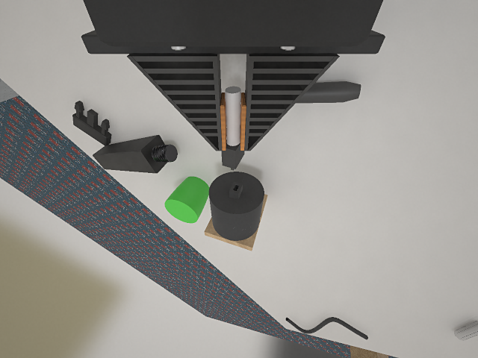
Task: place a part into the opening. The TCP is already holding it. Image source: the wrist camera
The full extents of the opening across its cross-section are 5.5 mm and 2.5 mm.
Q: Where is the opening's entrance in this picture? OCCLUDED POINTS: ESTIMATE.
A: (236, 187)

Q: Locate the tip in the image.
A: (233, 167)

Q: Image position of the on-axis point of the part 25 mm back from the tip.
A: (233, 135)

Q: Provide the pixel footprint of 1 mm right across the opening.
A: 1.4

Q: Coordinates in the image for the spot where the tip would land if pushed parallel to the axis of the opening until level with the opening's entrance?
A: (233, 185)

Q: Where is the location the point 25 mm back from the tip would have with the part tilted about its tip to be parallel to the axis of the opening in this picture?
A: (233, 134)

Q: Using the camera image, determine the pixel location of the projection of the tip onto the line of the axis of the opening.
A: (236, 169)

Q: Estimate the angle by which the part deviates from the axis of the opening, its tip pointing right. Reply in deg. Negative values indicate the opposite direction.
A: 1

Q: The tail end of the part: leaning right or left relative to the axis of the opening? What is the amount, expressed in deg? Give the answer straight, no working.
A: 1° left

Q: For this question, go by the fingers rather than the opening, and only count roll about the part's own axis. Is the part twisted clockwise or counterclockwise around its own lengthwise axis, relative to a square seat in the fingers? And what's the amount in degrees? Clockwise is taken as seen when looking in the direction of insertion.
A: Unclear from this view: somewhere between 34° clockwise and 10° counterclockwise. A closer look or another angle would help.

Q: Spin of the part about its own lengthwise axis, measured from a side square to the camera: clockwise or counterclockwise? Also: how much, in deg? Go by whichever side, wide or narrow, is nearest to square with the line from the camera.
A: Can't tell exactly from this view: probably between 30° clockwise and 14° counterclockwise. I'd look again from closer, or from another side.

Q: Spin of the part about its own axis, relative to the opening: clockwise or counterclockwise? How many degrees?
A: Unclear from this view: somewhere between 12° clockwise and 32° counterclockwise. A closer look or another angle would help.

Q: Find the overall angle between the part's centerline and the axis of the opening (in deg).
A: 2
